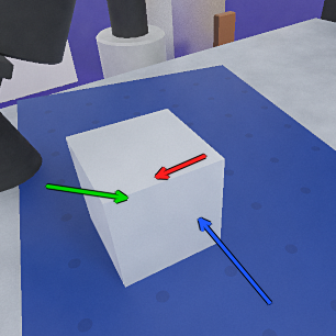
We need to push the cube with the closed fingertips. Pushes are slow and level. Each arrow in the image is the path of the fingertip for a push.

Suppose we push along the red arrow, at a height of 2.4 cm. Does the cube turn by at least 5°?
Yes.
